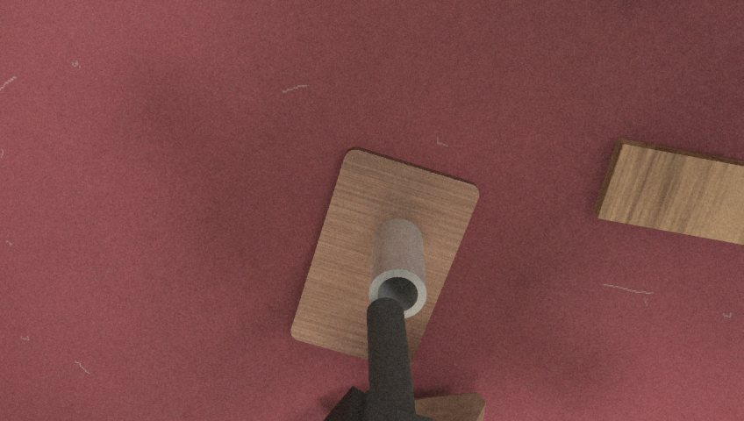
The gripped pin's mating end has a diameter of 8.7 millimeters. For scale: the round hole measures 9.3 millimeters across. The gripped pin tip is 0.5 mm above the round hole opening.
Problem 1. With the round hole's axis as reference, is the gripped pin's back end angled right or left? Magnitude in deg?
Right, 3.5 degrees
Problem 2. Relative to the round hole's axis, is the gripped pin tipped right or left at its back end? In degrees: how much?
Right, 3.5 degrees
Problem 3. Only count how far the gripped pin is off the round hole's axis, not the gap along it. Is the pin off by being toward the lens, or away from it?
Away from the lens, 4.8 mm.
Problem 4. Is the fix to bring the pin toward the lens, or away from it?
Toward the lens, 4.8 mm.
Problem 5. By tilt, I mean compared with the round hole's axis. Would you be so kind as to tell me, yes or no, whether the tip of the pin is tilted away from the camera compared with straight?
No
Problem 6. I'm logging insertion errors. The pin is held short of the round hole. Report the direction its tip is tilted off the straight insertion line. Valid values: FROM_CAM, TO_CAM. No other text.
TO_CAM
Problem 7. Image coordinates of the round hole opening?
x=397, y=294
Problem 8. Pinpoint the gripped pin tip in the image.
x=385, y=313
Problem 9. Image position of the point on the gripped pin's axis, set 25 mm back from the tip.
x=390, y=384
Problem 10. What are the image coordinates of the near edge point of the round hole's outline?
x=398, y=276
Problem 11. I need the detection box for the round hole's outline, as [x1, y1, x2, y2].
[377, 276, 417, 311]
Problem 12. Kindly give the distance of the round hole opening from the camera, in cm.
16.0 cm
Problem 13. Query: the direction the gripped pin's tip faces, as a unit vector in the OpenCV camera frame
[-0.03, -0.44, 0.90]
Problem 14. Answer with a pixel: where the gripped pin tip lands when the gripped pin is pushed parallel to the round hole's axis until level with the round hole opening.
x=385, y=312
